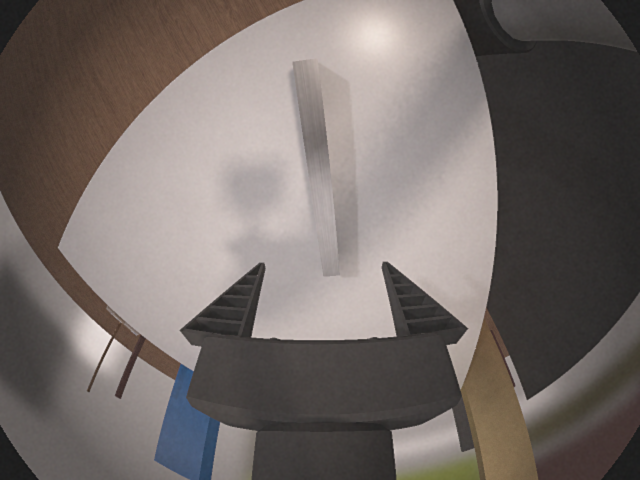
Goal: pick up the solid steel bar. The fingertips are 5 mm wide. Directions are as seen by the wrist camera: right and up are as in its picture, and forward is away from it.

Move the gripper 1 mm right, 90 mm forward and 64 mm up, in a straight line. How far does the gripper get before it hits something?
All the way
